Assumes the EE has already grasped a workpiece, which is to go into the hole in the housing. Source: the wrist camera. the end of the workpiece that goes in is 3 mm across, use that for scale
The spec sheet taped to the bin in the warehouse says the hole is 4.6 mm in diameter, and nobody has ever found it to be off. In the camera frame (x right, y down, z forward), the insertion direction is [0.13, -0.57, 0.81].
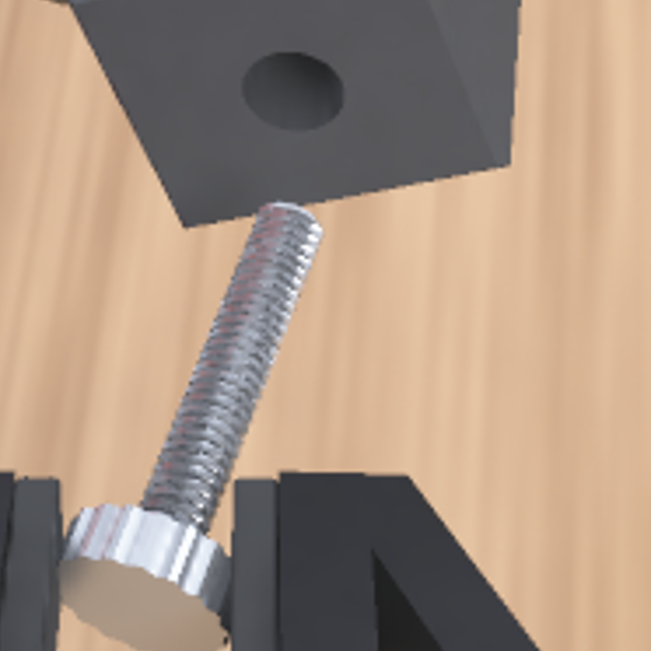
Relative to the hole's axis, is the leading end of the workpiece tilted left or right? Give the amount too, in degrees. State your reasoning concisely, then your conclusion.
Leading end at (291, 222)
10 mm back along its center line: (212, 422)
If it were straight, that would be at (262, 400)
The difference has a component of 45.8 px left
At about 25.56 px/mm, that's 45.8 / 25.56 = 1.8 mm
Its tail end leans asin(1.8 / 10) = 10° that way, so its leading end points right
Answer: right, 10°

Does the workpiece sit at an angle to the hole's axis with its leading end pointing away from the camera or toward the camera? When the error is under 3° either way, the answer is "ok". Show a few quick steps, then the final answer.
Leading end at (291, 222)
10 mm back along its center line: (212, 422)
If it were straight, that would be at (262, 400)
The difference has a component of 39.4 px away from the camera
At about 17.44 px/mm, that's 39.4 / 17.44 = 2.3 mm
Its tail end leans asin(2.3 / 10) = 13° that way, so its leading end points toward the camera
Answer: toward

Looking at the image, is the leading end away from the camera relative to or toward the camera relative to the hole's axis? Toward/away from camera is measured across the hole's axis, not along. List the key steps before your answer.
Leading end at (291, 222), hole at (293, 92)
Gap along the axis ≈ 7.2 mm
Pushed straight in, it lands at (310, 110)
Its miss has a component of 14.9 px away from the camera
Scale that way ≈ 17.08 px/mm
Offset = 14.9 / 17.08 = 0.9 mm
Answer: away

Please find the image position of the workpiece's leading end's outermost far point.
(289, 241)

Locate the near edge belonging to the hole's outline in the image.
(299, 52)

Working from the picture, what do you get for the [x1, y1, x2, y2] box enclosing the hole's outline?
[242, 52, 344, 130]

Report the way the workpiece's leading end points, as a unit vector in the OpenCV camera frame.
[0.33, -0.70, 0.64]

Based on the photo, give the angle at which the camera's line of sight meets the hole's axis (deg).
41°
